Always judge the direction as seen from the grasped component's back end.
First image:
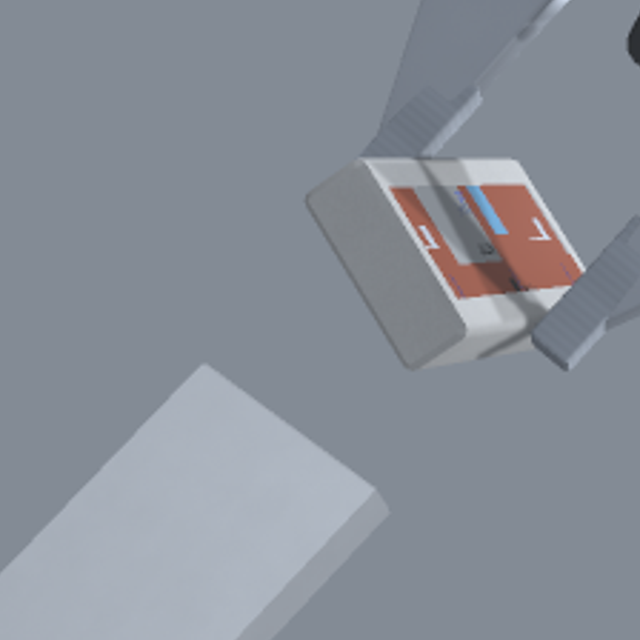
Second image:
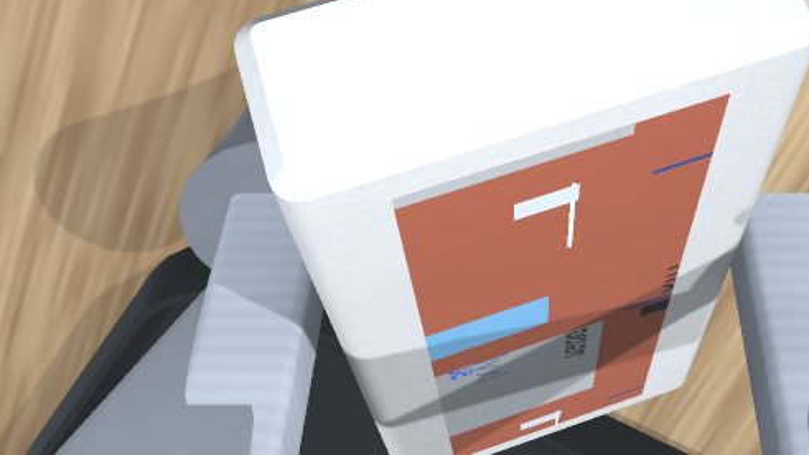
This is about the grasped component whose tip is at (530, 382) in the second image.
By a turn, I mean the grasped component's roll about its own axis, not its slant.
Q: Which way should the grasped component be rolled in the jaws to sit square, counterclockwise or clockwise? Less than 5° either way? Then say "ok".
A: Clockwise
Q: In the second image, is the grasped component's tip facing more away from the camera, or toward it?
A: Away
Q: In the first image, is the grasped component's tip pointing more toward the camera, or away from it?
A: Toward
